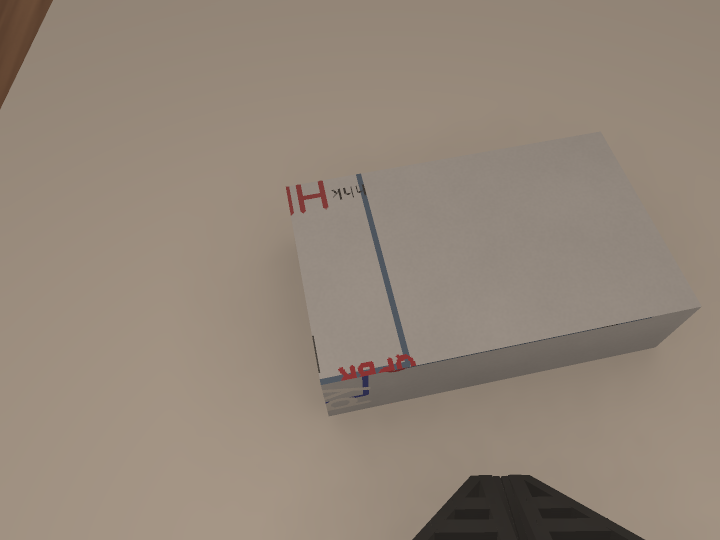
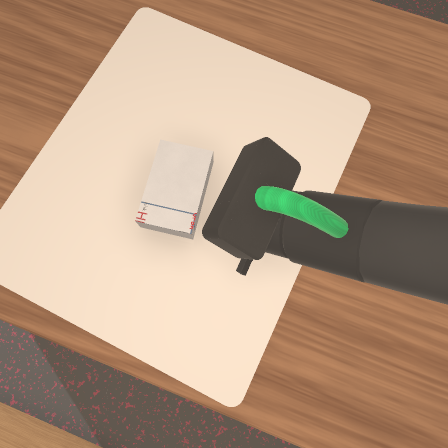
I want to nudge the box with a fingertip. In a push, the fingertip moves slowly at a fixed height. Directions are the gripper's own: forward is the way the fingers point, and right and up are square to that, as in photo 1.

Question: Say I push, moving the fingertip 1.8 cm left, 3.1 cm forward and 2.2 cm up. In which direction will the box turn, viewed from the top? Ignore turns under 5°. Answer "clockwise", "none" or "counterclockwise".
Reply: clockwise

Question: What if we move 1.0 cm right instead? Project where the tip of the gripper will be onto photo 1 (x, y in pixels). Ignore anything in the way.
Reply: (547, 489)
